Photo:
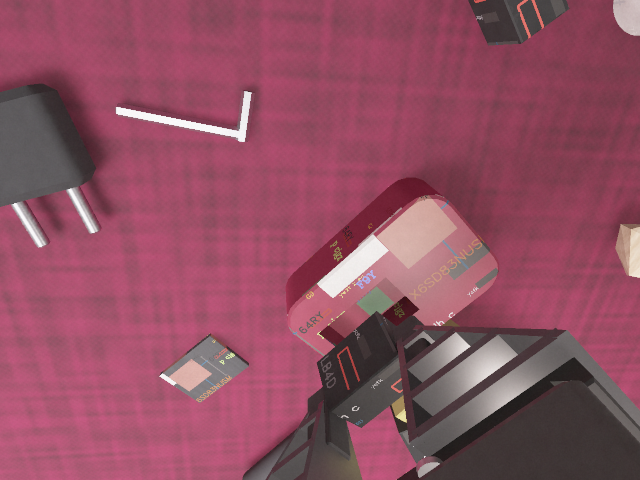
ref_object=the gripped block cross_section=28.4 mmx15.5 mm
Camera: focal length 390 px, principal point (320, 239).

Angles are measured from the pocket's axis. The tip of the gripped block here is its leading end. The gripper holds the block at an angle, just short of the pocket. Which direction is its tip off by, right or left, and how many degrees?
Left, 4 degrees

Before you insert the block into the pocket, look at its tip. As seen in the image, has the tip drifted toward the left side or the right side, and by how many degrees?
The left side, 4 degrees

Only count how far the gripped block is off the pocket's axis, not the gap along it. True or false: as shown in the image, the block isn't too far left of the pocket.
False

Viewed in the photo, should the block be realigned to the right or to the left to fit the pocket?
Right

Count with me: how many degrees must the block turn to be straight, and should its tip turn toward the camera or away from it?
6 degrees, away from the camera.

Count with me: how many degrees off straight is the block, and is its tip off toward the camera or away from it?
6 degrees, toward the camera.
